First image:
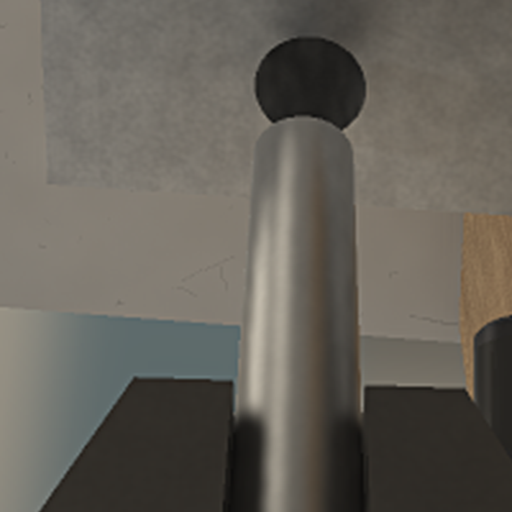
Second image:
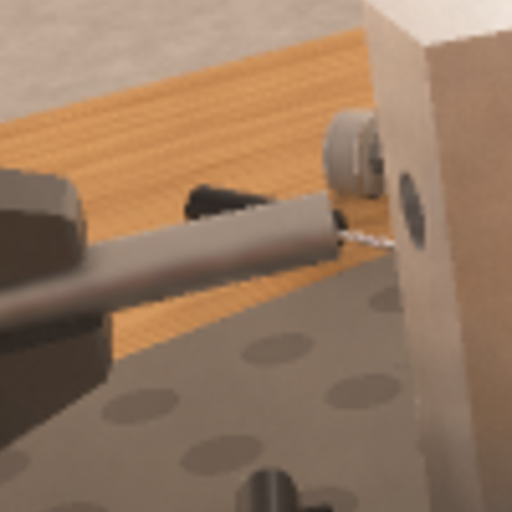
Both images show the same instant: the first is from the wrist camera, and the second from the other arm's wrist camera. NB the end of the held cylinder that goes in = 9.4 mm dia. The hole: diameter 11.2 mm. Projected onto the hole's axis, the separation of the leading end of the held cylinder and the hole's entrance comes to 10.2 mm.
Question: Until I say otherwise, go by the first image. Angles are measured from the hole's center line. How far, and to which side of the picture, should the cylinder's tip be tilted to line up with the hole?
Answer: 5° to the right
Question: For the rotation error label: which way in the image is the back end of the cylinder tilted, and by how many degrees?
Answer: Right, 5°
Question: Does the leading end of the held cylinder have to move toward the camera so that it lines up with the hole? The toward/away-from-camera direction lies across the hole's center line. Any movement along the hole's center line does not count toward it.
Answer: Yes
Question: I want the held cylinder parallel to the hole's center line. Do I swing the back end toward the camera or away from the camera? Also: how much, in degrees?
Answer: Toward, 9 degrees
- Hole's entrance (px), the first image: (310, 87)
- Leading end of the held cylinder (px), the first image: (303, 157)
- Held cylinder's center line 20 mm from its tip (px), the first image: (300, 317)
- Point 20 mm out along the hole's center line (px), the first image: (294, 192)
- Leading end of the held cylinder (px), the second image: (334, 224)
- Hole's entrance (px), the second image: (412, 211)
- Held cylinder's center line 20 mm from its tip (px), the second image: (181, 259)
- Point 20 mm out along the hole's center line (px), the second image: (264, 245)
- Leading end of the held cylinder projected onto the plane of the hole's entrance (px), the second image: (408, 207)
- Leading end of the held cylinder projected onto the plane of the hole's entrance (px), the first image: (310, 106)
